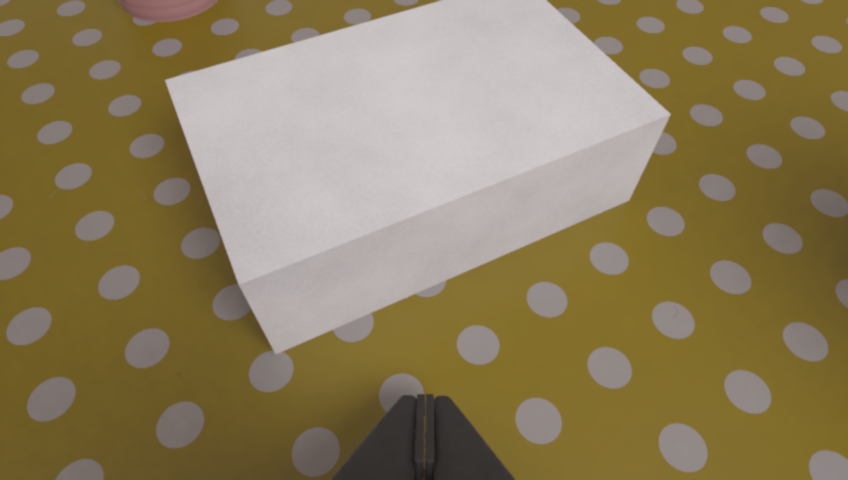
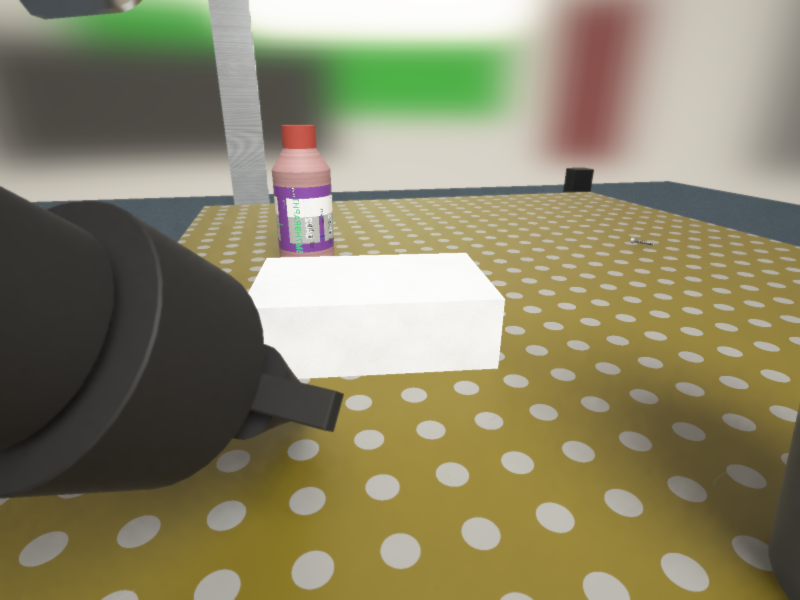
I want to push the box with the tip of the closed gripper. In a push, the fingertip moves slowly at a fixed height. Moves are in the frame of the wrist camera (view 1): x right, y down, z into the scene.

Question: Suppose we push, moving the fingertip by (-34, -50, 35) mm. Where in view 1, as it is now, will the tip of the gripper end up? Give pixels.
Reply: (317, 220)

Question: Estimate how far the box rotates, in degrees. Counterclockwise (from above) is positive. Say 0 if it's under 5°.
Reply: -21
